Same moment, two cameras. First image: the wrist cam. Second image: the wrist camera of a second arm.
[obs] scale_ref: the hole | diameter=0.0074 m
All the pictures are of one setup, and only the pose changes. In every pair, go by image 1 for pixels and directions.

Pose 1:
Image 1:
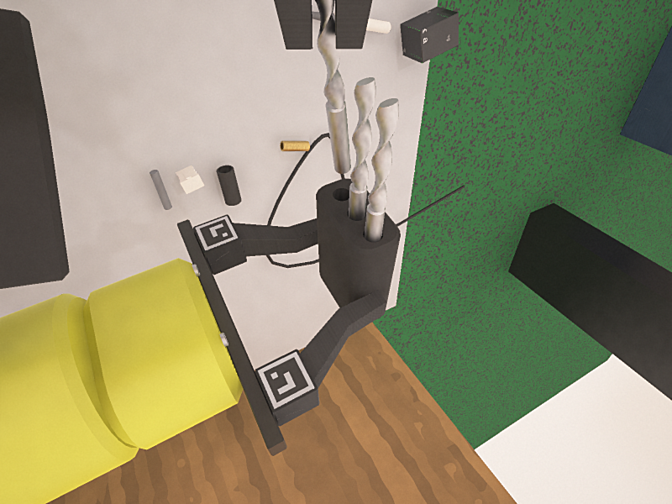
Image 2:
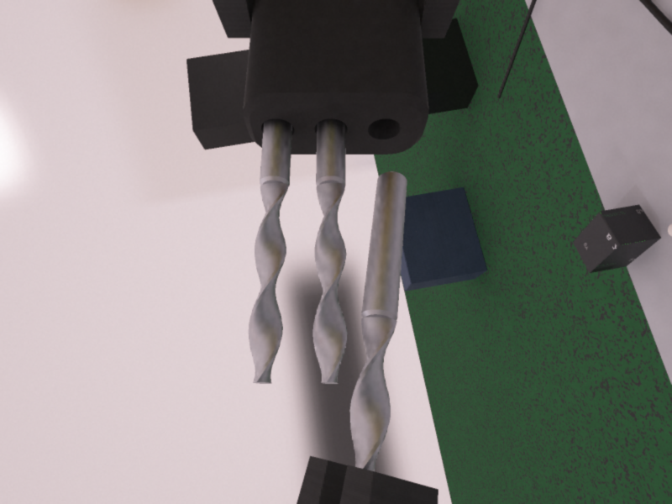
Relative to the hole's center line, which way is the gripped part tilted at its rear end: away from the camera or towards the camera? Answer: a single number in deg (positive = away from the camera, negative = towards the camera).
-12
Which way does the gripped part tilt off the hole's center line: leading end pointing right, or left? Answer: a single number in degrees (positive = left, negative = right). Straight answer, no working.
-5
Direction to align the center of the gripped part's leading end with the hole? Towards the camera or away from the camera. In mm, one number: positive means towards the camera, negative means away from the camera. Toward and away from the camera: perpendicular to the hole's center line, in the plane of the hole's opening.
1.6
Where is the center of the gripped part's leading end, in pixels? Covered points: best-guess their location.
(342, 168)
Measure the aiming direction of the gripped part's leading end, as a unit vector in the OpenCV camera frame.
[0.08, 0.43, 0.90]
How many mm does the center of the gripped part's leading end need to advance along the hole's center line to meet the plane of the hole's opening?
12.3 mm

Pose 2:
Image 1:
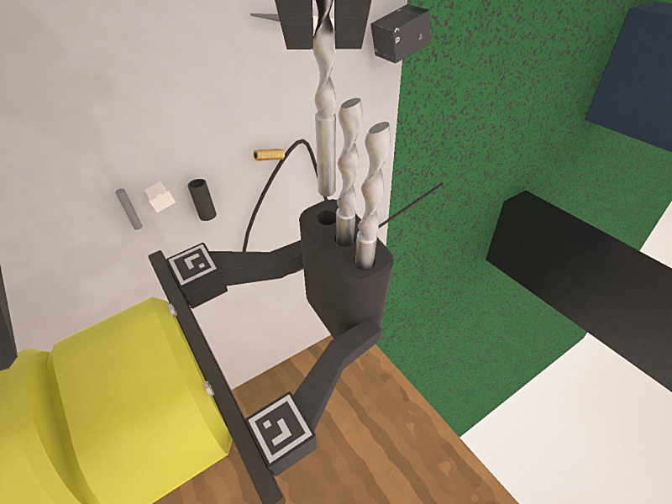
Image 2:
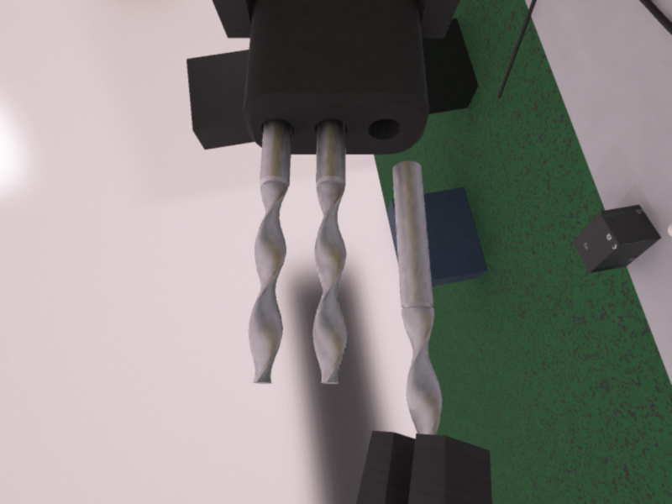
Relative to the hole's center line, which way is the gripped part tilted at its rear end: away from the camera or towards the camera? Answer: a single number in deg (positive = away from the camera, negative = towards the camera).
0
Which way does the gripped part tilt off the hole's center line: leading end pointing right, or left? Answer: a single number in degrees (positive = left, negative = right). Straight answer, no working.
0
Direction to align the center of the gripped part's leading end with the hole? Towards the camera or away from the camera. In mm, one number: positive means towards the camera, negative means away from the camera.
5.9
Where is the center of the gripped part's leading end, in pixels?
(326, 191)
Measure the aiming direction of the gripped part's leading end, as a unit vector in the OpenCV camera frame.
[0.00, 0.61, 0.80]
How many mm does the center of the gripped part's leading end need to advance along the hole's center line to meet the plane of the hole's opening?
7.7 mm

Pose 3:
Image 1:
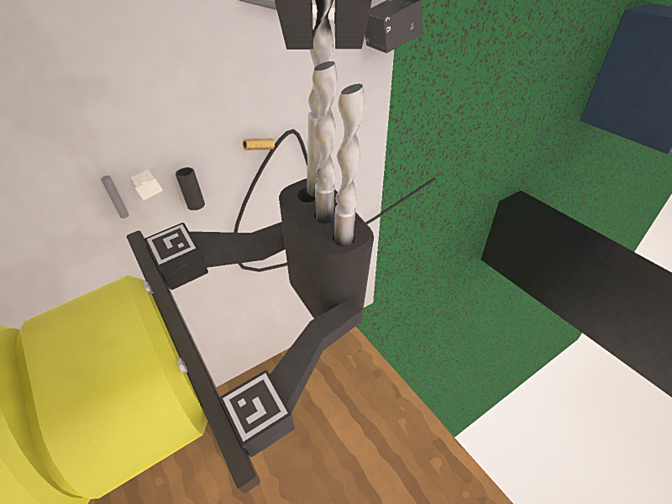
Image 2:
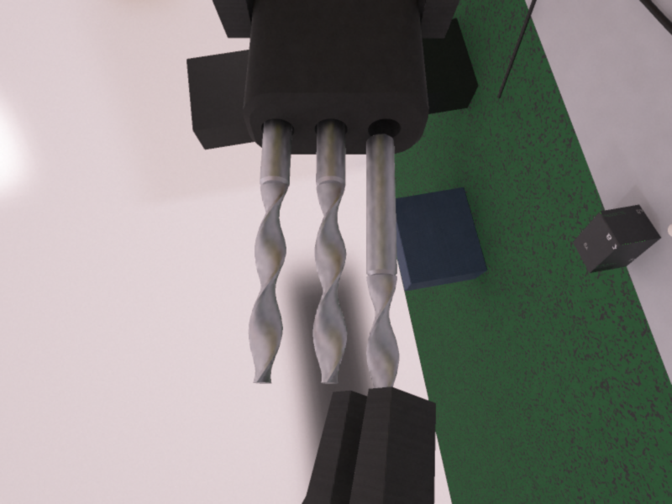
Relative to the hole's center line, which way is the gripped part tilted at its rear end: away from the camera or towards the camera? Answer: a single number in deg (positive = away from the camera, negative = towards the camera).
0
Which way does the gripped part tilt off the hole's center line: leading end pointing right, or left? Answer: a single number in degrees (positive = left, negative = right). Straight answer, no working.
3
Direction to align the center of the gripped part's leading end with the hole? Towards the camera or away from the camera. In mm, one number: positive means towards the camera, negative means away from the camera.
0.9
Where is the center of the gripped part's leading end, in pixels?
(315, 191)
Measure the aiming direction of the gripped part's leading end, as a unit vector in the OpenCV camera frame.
[-0.07, 0.61, 0.79]
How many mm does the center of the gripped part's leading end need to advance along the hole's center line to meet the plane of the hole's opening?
0.6 mm

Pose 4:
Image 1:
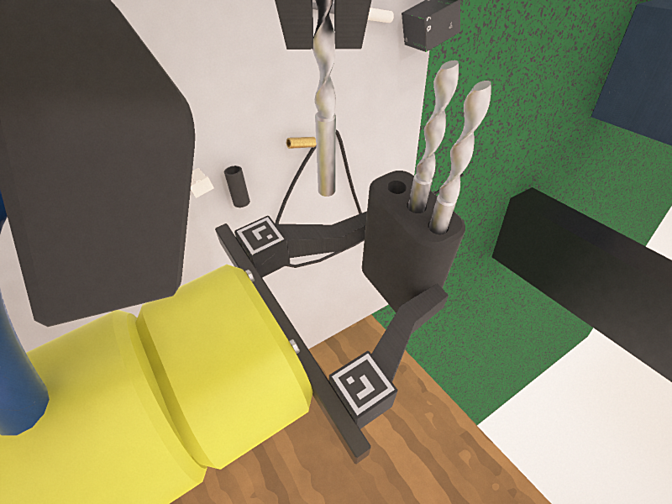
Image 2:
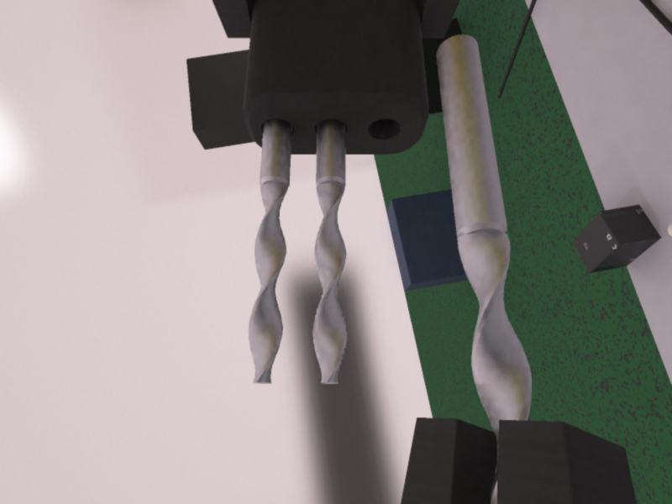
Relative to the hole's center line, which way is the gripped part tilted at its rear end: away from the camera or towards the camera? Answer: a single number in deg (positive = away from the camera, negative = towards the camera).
0
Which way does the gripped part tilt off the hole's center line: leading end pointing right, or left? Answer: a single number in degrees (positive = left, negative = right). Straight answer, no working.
0
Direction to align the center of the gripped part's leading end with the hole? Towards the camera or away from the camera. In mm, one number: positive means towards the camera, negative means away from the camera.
-10.0
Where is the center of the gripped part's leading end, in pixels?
(326, 191)
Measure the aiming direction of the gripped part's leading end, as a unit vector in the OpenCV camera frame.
[0.00, 0.61, 0.80]
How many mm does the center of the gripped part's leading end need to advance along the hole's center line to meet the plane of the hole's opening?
4.8 mm

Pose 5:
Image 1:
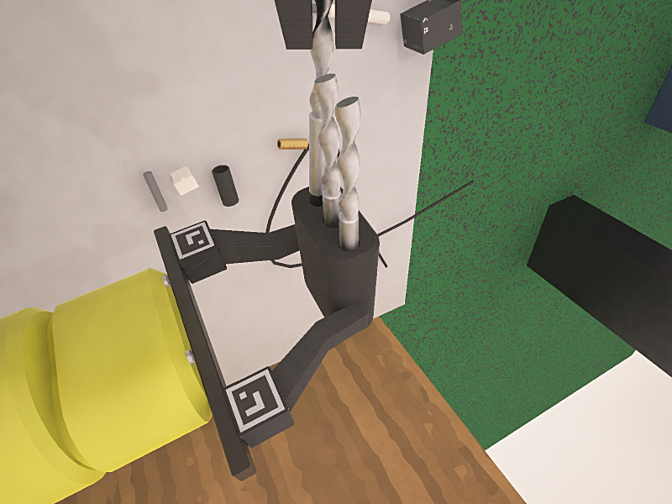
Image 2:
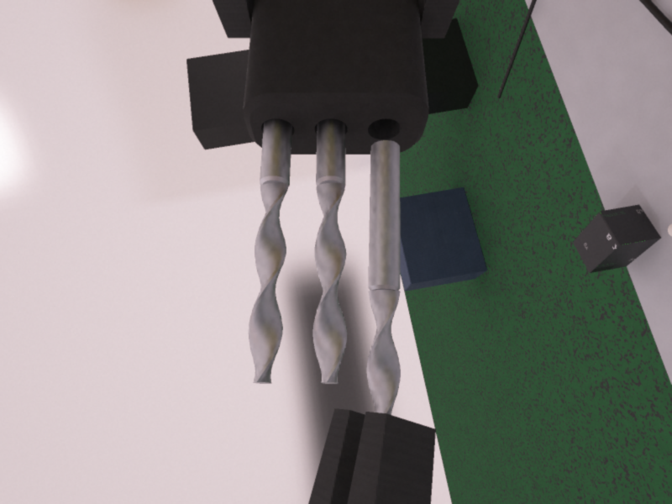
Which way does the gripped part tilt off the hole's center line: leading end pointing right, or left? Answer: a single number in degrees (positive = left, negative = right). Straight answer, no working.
5
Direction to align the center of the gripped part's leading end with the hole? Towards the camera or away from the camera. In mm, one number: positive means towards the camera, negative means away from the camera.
0.0
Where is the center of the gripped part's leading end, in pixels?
(317, 191)
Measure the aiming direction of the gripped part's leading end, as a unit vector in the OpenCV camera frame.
[-0.06, 0.60, 0.80]
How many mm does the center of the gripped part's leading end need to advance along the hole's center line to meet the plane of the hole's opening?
4.4 mm
